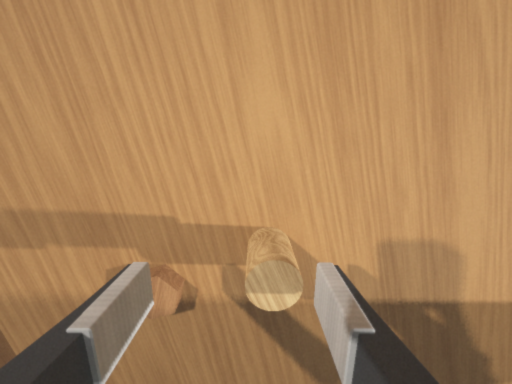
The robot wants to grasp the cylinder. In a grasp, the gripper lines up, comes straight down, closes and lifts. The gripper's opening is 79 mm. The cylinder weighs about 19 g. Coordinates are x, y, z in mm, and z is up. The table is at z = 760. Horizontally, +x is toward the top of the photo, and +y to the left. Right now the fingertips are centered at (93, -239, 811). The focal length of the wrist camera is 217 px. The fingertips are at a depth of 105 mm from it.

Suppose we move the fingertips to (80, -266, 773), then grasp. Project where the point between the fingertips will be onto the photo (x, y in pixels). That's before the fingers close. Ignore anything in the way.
(280, 264)

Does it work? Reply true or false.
true

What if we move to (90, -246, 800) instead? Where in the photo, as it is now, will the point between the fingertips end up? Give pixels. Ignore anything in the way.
(249, 275)

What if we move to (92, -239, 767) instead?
(239, 243)

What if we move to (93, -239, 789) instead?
(237, 259)

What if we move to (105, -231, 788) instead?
(222, 238)
